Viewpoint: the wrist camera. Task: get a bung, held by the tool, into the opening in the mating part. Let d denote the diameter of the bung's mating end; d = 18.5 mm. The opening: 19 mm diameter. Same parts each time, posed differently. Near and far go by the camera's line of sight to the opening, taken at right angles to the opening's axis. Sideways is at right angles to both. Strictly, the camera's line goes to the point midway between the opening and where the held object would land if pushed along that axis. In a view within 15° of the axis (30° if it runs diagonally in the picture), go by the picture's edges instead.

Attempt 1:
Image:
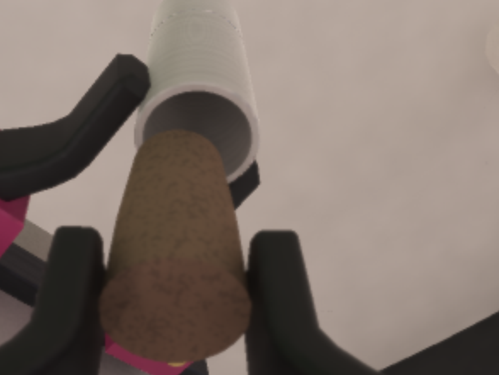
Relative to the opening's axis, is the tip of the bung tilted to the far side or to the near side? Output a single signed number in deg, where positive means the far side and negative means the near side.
2
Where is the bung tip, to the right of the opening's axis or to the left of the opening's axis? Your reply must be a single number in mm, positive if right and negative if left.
-3.3
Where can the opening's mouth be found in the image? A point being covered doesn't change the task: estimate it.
[197, 139]

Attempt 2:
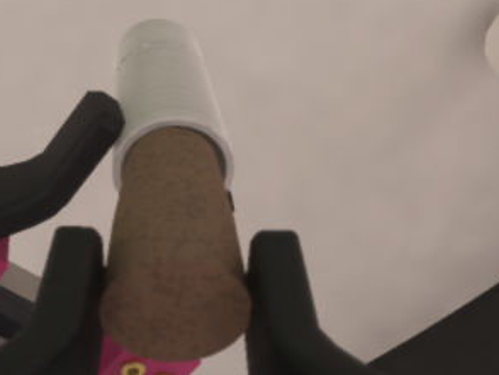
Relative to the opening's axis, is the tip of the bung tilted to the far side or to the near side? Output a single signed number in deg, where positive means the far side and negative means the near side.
0
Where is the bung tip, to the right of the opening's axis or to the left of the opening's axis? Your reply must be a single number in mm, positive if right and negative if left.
-0.1
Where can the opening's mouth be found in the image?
[173, 172]

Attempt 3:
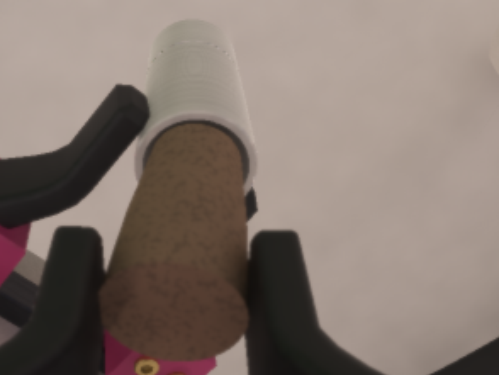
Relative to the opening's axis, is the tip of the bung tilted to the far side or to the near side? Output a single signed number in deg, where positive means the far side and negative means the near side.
-4
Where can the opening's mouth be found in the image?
[195, 167]

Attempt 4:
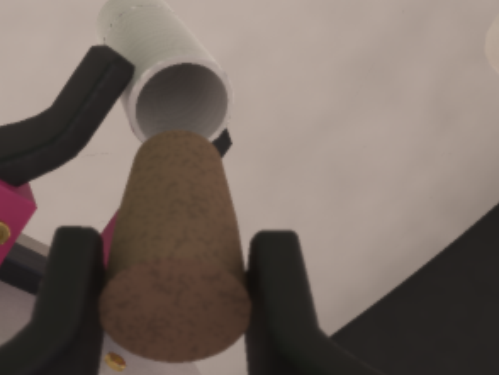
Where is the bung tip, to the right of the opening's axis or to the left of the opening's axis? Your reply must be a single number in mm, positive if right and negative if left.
-6.1
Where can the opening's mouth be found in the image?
[182, 107]

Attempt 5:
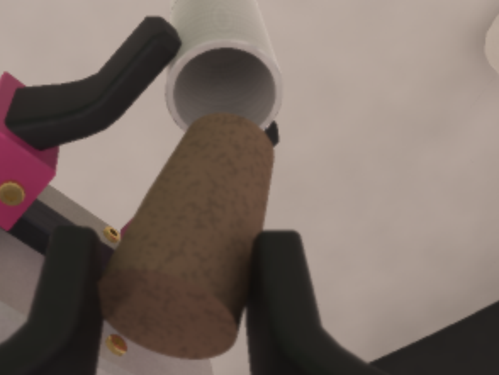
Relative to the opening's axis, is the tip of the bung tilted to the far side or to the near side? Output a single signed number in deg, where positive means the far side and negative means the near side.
-5
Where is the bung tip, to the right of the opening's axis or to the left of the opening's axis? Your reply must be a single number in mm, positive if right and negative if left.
-0.5
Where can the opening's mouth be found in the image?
[224, 95]

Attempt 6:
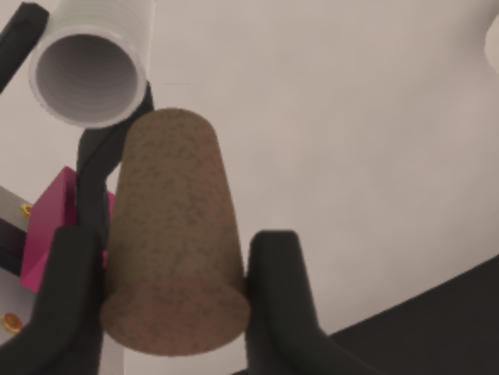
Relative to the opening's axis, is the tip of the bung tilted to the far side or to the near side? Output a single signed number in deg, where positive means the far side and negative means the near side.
-4
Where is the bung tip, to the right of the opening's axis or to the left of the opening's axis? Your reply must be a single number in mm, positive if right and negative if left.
16.4
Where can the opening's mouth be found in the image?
[86, 80]

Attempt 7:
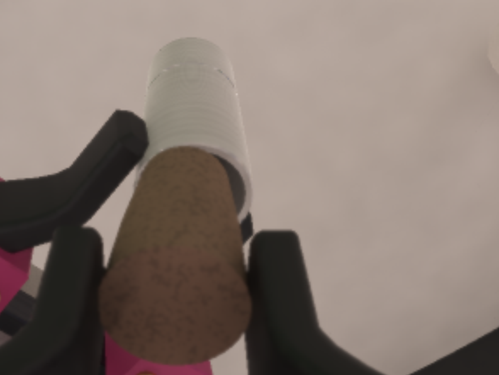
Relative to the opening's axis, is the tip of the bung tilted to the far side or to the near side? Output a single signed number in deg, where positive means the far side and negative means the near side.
7
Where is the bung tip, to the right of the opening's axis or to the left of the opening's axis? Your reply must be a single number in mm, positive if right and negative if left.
-1.6
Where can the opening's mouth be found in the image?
[193, 195]

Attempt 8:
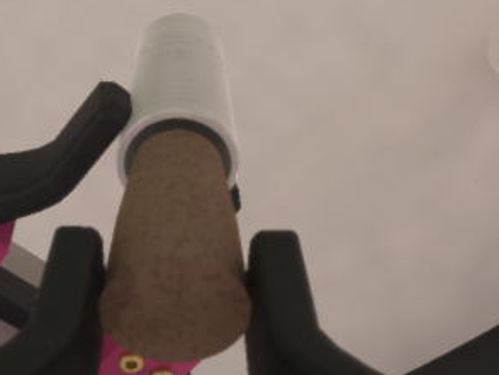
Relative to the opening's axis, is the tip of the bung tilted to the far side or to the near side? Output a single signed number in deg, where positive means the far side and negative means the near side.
0
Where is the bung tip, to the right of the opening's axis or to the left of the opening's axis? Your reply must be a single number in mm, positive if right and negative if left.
0.0
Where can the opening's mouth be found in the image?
[177, 165]
